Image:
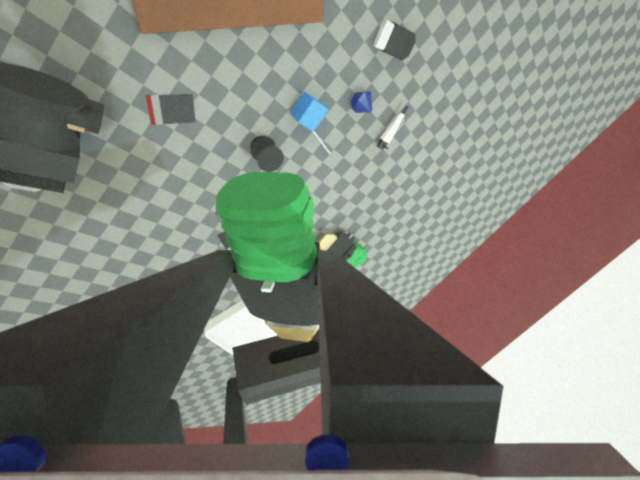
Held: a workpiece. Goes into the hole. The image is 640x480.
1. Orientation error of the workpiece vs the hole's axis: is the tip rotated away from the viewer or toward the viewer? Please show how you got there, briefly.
If it were straight, the workpiece would be seen about 23° from end-on
It's seen about 36° from end-on
Its tail end leans 36 - 23 = 13° away from the viewer, so its tip points toward the viewer
Final answer: Toward

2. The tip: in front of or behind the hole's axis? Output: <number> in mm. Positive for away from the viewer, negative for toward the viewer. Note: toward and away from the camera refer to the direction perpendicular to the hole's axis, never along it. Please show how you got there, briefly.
Tip at (295, 336), hole at (294, 352)
Gap along the axis ≈ 15.1 mm
Pushed straight in, it lands at (295, 347)
Its miss has a component of 4.5 px away from the viewer
Scale that way ≈ 1.72 px/mm
Offset = 4.5 / 1.72 = 2.6 mm
Final answer: 2.6

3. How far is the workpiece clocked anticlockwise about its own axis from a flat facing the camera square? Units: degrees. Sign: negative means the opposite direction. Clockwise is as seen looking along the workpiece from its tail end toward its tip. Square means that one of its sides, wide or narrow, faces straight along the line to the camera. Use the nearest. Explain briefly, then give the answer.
Across its tip, its midline runs from (279, 334) to (310, 338)
Square to the camera, that would run from (279, 340) to (310, 332)
So it's rolled about 26° clockwise
Final answer: -26

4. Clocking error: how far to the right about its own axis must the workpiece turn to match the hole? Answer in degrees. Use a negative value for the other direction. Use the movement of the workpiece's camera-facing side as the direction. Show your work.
Across its tip, its midline runs from (279, 334) to (310, 338)
Matched to the hole, that would run from (279, 341) to (310, 332)
So it's rolled about 28° to the left
Final answer: 28

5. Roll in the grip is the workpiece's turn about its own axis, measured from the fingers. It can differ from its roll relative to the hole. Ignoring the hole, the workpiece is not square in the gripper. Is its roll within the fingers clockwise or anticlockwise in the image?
Clockwise

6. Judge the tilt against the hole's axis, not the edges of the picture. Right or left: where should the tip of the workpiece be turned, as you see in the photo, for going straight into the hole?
left

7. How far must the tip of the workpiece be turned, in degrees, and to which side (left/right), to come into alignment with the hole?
5 degrees, left

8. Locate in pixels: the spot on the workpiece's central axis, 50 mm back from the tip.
(279, 269)

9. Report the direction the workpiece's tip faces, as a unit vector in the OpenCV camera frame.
[0.09, 0.77, 0.63]

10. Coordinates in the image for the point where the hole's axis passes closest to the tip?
(293, 341)

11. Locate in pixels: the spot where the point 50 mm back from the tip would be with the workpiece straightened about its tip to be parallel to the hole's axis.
(291, 288)
